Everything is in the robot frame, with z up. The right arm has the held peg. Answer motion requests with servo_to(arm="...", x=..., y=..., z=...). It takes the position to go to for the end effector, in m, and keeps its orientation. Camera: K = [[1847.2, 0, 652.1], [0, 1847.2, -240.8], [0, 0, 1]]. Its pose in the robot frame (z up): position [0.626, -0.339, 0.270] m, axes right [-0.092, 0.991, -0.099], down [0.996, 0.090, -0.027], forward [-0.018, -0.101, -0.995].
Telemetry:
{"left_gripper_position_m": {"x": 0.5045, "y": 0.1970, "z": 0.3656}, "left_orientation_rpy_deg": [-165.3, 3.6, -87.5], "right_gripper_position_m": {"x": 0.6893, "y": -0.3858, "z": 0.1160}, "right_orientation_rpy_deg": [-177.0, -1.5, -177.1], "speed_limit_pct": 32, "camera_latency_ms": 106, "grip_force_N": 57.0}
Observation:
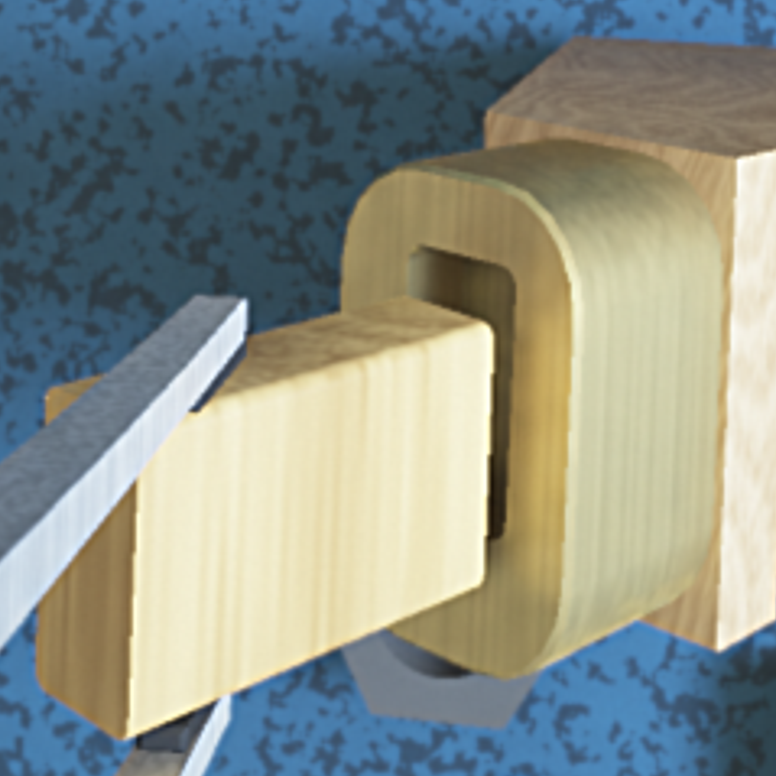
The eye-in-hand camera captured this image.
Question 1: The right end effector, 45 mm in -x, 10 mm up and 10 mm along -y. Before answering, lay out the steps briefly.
Now at {"x": 0.6893, "y": -0.3858, "z": 0.1160}
Move by {"x": -0.0450, "y": -0.0100, "z": 0.0100}
x: 0.6893 - 0.0450 = 0.6443
y: -0.3858 - 0.0100 = -0.3958
z: 0.1160 + 0.0100 = 0.1260
=> servo_to(arm="right", x=0.6443, y=-0.3958, z=0.1260)
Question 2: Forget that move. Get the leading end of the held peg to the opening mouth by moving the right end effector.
servo_to(arm="right", x=0.6852, y=-0.3849, z=0.1142)
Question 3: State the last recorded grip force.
57.0 N
